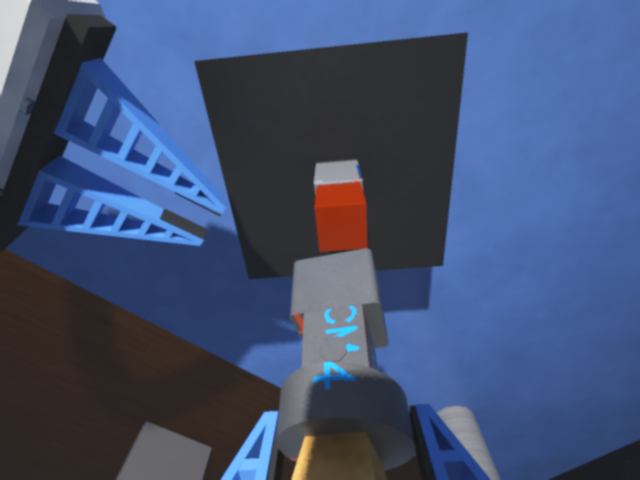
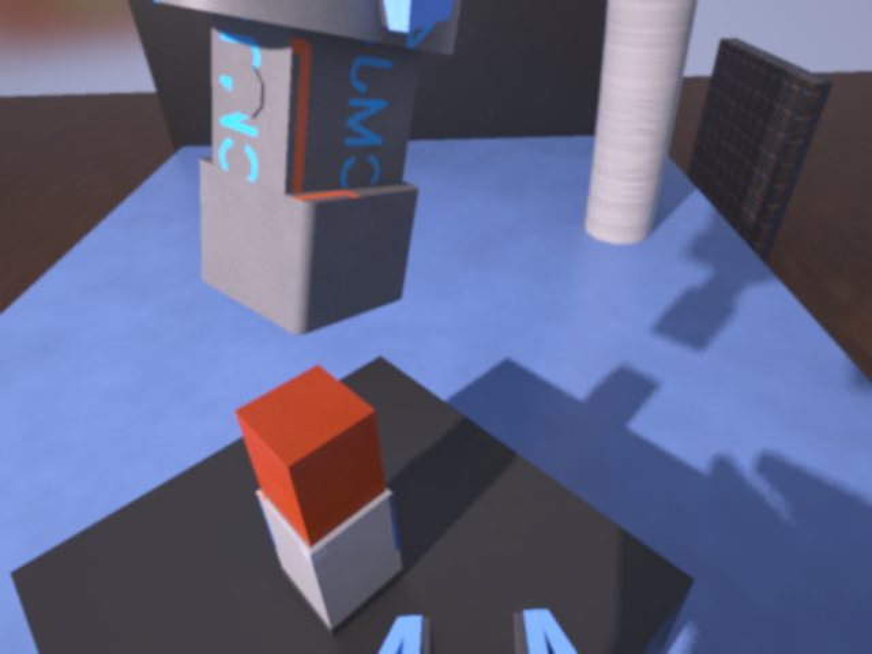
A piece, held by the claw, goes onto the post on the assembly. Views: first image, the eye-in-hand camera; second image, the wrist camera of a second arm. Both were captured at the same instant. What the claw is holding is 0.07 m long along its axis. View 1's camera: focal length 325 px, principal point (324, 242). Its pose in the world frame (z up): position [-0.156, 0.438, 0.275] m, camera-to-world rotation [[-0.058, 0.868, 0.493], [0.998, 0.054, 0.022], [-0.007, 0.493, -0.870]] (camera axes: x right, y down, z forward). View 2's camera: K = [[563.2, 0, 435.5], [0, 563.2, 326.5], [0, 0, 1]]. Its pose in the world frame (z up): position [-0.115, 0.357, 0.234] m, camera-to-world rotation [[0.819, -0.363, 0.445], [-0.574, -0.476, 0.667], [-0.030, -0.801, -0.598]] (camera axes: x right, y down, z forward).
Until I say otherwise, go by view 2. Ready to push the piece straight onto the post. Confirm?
Not yet. Swing the piece's tail end 13.9° to the left and 6.3° nearer to the camera, pivoting on its leading end. Roll it 9.0° clockwise, as seen from its tail end. Move the piece 5.4 mm to the left. Then push it straight on.
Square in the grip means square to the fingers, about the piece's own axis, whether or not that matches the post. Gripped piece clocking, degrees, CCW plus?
+9.1°
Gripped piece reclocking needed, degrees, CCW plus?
-9.1°
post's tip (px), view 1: (341, 228)
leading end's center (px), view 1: (339, 278)
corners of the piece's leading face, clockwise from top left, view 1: (292, 260), (370, 246), (380, 294), (313, 304)
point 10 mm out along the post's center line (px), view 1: (342, 239)
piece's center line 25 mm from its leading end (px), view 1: (342, 340)
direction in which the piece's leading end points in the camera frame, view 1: [-0.01, -0.70, 0.71]
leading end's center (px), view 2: (305, 289)
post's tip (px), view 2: (304, 410)
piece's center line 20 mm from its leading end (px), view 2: (312, 185)
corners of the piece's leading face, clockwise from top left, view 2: (197, 278), (311, 253), (406, 298), (297, 338)
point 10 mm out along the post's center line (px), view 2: (296, 376)
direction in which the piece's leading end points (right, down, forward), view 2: [-0.17, 0.88, 0.44]
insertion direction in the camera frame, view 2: [0.03, 0.80, 0.60]
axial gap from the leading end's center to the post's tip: 30.8 mm
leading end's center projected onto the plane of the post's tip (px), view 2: (328, 404)
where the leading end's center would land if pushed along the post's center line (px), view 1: (337, 238)
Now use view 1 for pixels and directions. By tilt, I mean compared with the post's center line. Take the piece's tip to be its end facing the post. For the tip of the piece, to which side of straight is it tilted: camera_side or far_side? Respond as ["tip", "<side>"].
["tip", "camera_side"]
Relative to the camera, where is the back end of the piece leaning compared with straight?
Away from the camera
